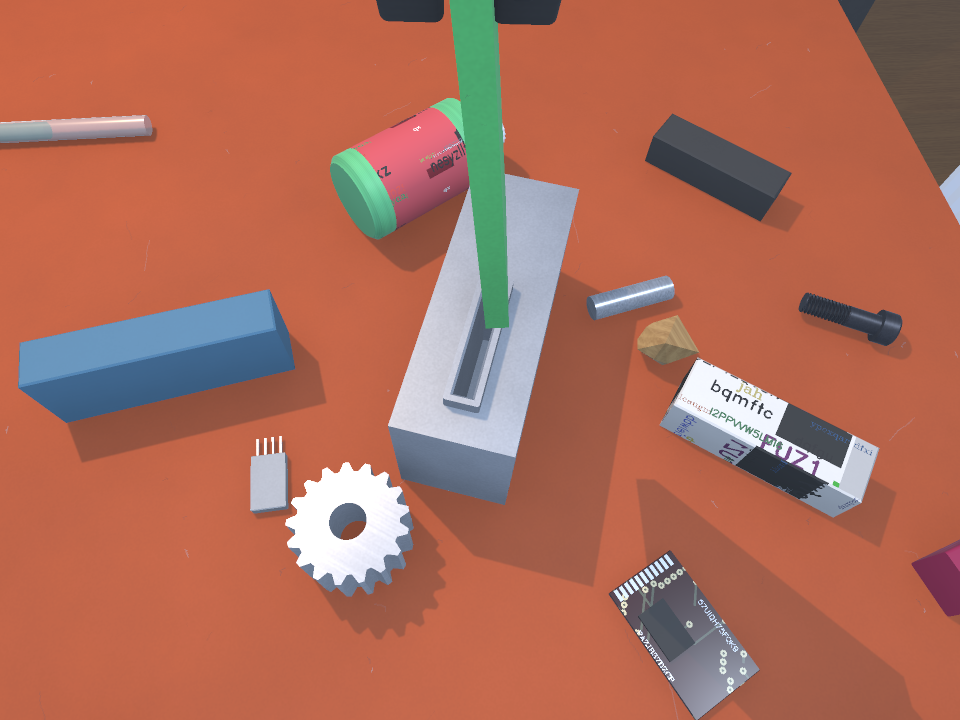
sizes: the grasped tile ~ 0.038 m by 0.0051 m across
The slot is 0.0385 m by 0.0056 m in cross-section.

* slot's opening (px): [480, 335]
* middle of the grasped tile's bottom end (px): [496, 259]
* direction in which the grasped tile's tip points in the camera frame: [0.07, 0.48, 0.87]
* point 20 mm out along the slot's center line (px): [482, 297]
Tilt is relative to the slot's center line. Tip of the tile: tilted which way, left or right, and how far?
5.3° to the right
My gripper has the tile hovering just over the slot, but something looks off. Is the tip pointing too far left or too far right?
Too far right.
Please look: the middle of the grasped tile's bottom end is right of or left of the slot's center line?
right
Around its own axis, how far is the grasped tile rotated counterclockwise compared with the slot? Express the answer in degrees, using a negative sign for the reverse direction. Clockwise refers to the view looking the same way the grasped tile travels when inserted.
14.2
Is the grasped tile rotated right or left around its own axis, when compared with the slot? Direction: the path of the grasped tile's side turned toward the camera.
right
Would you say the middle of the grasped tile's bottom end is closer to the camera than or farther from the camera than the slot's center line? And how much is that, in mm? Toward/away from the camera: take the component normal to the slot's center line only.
closer, 0.8 mm
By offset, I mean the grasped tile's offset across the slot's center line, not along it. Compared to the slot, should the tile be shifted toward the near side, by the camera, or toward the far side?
Toward the far side, 0.8 mm.
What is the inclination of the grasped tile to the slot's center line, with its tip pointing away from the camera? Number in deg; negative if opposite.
-1.0
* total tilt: 5.4°
